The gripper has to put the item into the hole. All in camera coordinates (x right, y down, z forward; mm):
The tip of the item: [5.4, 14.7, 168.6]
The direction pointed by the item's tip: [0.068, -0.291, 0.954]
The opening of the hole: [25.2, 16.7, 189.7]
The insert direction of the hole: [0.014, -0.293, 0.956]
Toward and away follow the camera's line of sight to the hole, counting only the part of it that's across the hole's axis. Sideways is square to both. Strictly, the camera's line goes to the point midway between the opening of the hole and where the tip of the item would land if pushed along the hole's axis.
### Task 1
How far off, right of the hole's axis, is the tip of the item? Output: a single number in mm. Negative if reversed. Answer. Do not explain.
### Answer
-17.6

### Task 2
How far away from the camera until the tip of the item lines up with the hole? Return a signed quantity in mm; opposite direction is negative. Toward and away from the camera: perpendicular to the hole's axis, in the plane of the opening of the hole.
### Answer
+11.6

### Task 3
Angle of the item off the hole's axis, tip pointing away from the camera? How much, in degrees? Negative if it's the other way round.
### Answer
+0.6

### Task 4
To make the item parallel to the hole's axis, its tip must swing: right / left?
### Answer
Left
